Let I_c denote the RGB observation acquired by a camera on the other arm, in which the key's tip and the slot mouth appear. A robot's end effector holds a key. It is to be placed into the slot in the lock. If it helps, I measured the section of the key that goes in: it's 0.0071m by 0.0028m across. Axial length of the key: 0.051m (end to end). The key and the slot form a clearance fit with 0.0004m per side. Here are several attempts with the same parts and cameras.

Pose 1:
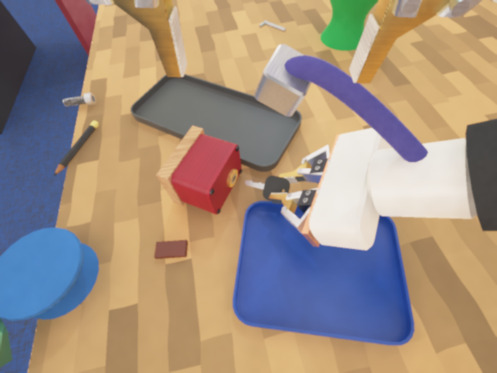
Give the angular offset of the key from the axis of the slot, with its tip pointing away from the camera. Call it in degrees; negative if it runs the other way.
9

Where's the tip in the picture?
(245,181)

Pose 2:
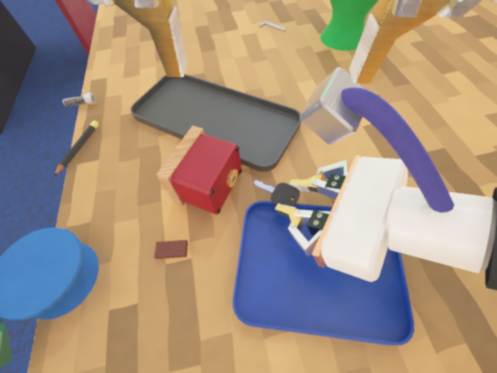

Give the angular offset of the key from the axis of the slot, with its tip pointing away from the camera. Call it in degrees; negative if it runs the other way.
2

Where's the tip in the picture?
(254,181)

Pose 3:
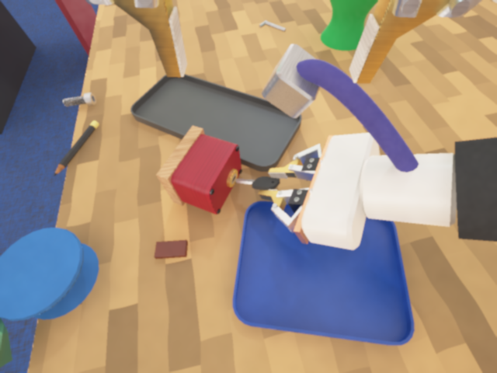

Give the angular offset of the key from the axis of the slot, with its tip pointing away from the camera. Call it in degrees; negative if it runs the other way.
12

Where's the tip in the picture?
(236,180)

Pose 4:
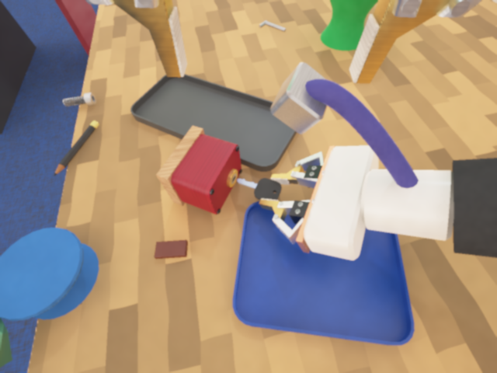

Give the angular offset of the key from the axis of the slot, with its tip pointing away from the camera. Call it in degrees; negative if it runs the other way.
0

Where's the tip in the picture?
(237,179)

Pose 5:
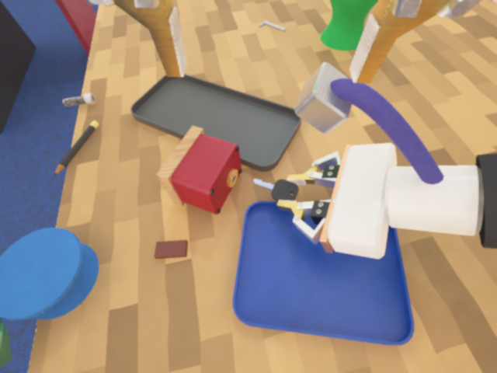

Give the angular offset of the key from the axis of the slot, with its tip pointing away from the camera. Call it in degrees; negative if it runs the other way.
-2

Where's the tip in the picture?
(253,180)

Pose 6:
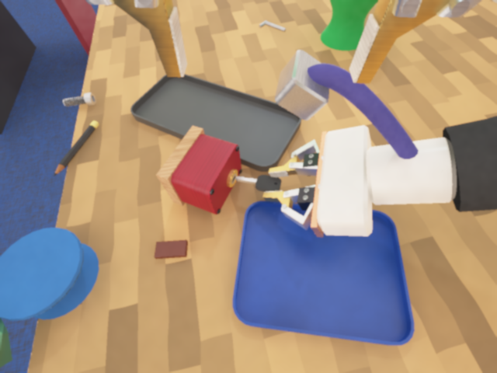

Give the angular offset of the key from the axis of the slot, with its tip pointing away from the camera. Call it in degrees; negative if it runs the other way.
-6

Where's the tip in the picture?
(236,178)
